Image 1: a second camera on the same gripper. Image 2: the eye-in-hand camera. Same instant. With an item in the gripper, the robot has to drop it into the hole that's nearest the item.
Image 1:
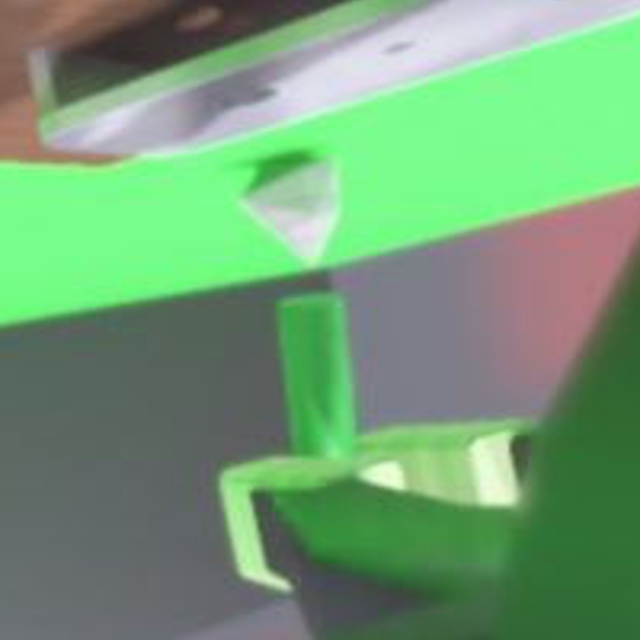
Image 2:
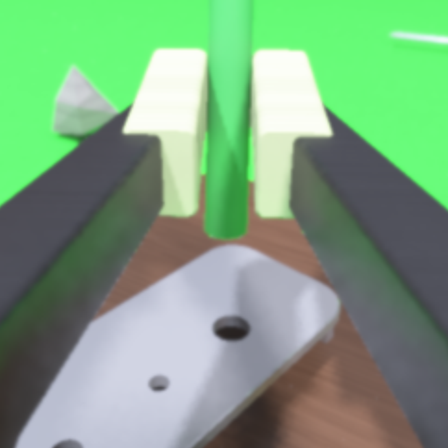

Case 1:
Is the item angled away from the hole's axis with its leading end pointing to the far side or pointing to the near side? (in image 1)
Near side

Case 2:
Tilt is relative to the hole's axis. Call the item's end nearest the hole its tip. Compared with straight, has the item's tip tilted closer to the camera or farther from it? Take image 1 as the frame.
Closer to the camera.

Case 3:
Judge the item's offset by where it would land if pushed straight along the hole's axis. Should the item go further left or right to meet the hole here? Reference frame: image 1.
left

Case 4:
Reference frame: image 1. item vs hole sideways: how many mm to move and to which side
3.0 mm, left

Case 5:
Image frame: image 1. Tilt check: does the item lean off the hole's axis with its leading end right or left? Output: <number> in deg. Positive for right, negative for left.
4

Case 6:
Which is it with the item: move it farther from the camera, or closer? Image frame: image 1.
Move it farther from the camera, 3.6 mm.

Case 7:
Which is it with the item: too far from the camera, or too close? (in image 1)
Too close to the camera, 3.6 mm.
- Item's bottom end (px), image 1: x=309, y=299
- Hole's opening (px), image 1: x=246, y=99
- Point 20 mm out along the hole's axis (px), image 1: x=276, y=252
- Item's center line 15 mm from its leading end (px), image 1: x=322, y=412
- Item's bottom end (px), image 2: x=226, y=231
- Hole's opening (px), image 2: x=231, y=328
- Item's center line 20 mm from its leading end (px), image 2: x=228, y=130
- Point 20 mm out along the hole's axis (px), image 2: x=232, y=249
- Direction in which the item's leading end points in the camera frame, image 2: [-0.02, 0.98, 0.21]
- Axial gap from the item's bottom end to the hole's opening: 26.8 mm
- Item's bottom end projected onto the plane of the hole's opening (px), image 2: x=224, y=342
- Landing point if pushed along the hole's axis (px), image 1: x=268, y=87

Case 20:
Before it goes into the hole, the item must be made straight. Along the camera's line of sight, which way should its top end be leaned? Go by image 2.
Toward the camera

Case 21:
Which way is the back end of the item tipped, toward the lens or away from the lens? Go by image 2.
Away from the lens
